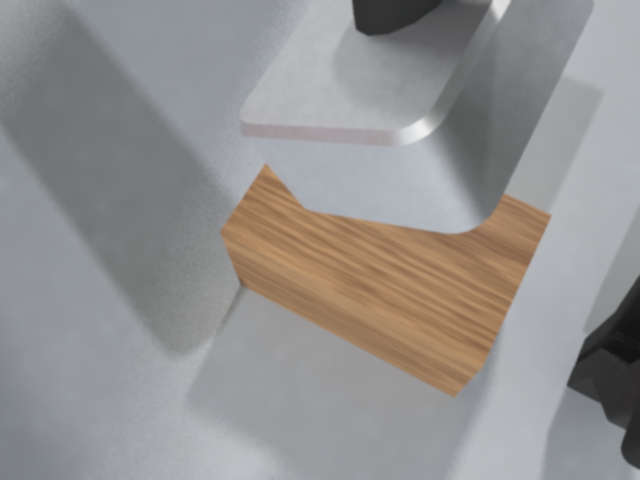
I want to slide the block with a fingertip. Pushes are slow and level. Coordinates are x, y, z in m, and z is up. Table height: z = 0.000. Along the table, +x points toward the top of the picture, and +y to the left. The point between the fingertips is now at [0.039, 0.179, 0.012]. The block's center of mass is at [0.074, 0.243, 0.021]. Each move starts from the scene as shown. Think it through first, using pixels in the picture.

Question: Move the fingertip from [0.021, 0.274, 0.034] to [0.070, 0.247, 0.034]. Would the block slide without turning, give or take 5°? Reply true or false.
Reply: Center of mass: [380, 253]
Path: [267, 436] to [371, 249]
Looking along the push, its line passes 0.001 m left of the center of mass.
That leaves almost no lever to turn it.
Answer: true

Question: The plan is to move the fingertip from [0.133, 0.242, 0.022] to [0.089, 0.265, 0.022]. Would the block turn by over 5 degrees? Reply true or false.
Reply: Center of mass: [380, 253]
Path: [379, 84] to [307, 206]
Looking along the push, its line passes 0.026 m right of the center of mass.
Pushing on the right turns it counterclockwise.
Answer: true

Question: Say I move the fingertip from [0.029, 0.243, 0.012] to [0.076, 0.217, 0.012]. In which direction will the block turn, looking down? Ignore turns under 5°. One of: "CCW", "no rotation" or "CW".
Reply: Center of mass: [380, 253]
Path: [386, 415] to [465, 258]
Looking along the push, its line passes 0.022 m right of the center of mass.
Pushing on the right turns it counterclockwise.
Answer: CCW
